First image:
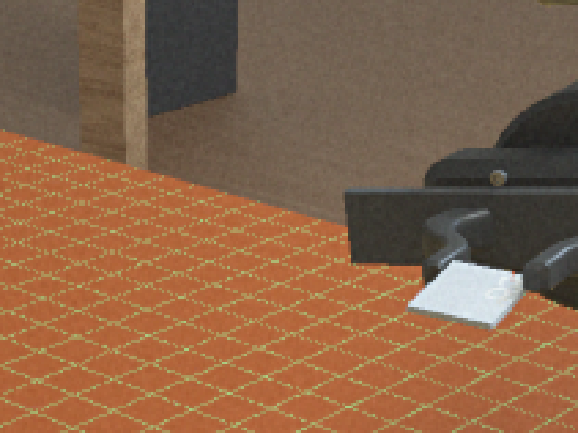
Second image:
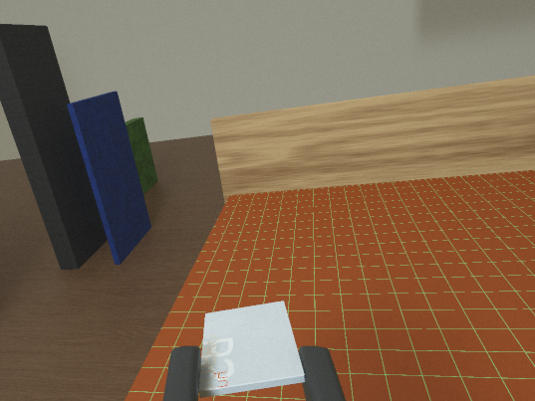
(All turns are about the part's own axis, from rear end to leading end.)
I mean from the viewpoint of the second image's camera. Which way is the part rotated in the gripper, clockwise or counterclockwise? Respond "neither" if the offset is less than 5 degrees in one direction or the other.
counterclockwise
